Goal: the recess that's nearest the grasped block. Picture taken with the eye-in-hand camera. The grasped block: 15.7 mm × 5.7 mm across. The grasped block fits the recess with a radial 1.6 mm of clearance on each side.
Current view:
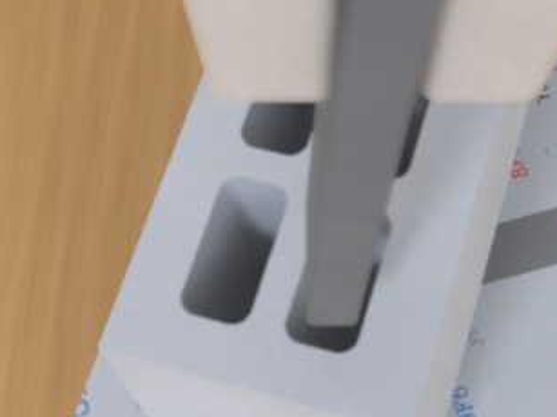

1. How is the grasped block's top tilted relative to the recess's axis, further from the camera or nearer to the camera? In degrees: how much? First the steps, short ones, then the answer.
If it were straight, the grasped block would be seen about 23° from end-on
It's seen about 20° from end-on
Its top leans 23 - 20 = 3° nearer to the camera, so its lower end points further from the camera
Answer: nearer, 3 degrees

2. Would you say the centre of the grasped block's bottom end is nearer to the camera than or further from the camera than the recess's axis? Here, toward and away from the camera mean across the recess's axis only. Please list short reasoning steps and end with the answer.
Lower end at (331, 258), recess at (339, 275)
Gap along the axis ≈ 8.8 mm
Pushed straight in, it lands at (336, 286)
Its miss has a component of 11.1 px nearer to the camera
Scale that way ≈ 7.79 px/mm
Offset = 11.1 / 7.79 = 1.4 mm
Answer: nearer

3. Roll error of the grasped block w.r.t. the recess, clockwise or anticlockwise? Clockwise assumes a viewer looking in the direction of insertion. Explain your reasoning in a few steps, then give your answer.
Across its lower end, its midline runs from (305, 258) to (356, 259)
Matched to the recess, that would run from (307, 251) to (355, 266)
So it's rolled about 17° anticlockwise
Answer: anticlockwise

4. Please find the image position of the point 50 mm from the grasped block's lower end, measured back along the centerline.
(368, 39)

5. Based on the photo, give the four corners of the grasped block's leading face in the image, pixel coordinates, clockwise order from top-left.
(305, 194), (355, 195), (357, 326), (306, 325)

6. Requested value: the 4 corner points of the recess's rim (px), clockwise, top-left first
(325, 196), (396, 213), (353, 358), (279, 338)

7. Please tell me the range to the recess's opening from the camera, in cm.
15.4 cm

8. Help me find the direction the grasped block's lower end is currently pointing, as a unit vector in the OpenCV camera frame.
[-0.04, 0.40, 0.91]

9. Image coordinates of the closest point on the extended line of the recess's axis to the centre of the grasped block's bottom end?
(334, 246)
